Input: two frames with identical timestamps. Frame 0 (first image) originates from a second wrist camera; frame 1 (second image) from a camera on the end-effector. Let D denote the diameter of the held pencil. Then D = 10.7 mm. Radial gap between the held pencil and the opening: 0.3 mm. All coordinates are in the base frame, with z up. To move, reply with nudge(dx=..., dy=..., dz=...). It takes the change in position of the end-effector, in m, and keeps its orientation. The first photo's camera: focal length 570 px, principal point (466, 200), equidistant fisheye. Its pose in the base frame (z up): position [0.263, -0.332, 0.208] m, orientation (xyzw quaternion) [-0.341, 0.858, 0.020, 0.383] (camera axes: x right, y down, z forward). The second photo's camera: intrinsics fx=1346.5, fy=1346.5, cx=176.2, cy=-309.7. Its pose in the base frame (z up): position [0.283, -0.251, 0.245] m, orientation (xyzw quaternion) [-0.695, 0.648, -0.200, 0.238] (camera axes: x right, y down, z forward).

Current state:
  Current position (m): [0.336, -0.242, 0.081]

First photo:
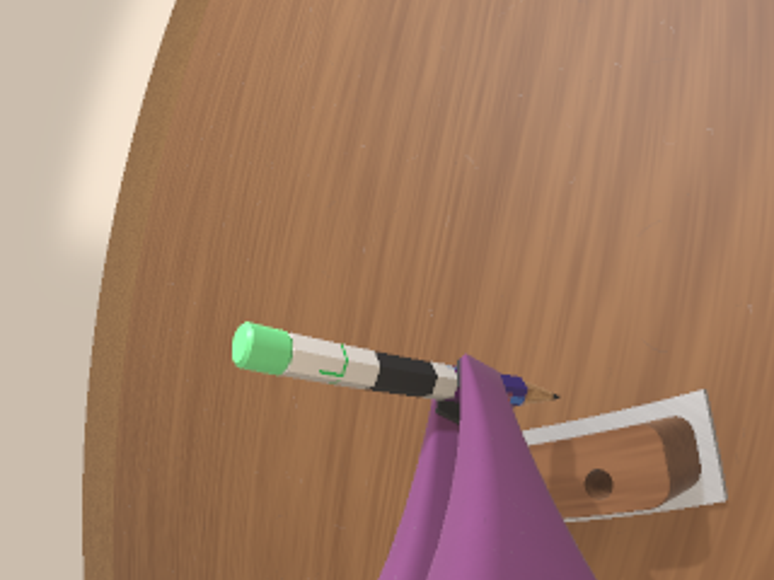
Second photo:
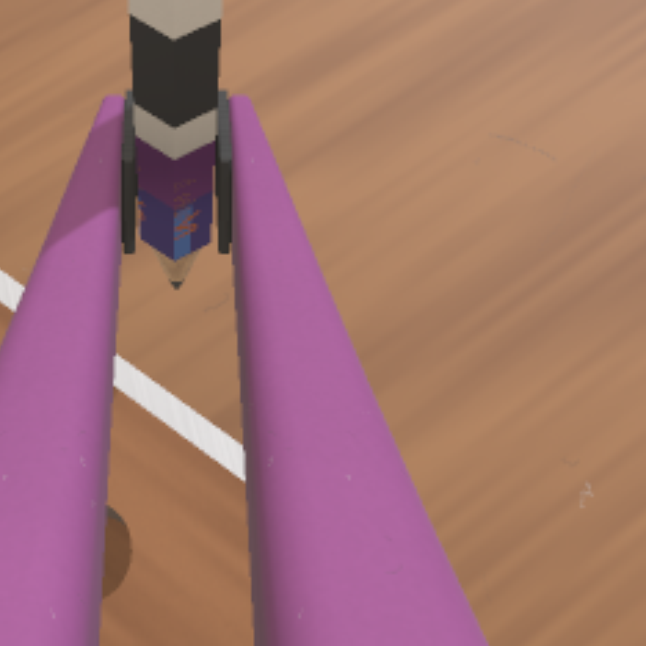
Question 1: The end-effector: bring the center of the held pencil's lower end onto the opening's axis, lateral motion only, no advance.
nudge(dx=-0.033, dy=0.009, dz=0.000)
